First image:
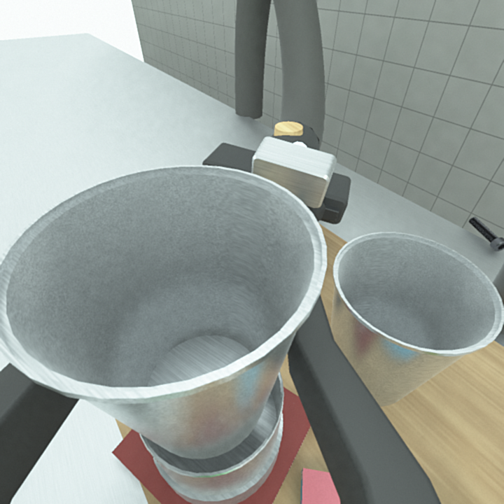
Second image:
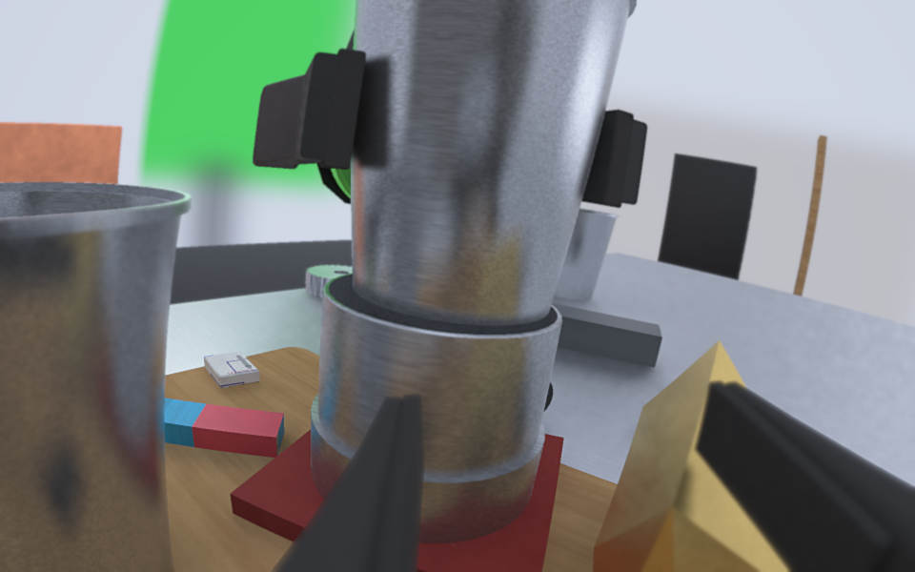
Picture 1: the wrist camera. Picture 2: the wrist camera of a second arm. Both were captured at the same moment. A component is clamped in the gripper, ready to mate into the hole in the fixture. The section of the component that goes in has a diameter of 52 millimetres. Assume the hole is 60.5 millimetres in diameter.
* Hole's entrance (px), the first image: (210, 388)
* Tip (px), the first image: (205, 387)
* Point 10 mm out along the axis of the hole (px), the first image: (208, 377)
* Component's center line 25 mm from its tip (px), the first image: (198, 359)
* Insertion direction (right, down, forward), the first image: [0.00, 0.73, 0.68]
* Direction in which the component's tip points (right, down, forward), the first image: [0.00, 0.73, 0.68]
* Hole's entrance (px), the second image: (443, 296)
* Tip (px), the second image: (451, 294)
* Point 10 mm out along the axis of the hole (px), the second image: (448, 259)
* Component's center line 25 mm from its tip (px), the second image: (464, 200)
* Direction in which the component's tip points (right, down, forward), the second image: [-0.13, 0.97, 0.20]
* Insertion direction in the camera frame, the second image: [-0.13, 0.97, 0.20]
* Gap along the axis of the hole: 0.6 mm
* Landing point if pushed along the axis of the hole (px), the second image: (451, 296)
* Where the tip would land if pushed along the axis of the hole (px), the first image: (205, 388)
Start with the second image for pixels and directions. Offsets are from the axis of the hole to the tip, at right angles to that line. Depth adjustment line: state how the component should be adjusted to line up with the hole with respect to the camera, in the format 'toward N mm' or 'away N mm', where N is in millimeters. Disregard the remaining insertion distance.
toward 0.8 mm
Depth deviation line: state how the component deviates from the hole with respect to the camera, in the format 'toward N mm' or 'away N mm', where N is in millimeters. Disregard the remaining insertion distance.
away 0.8 mm
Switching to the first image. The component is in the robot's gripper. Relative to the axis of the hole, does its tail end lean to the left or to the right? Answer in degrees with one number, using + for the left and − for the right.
0.0
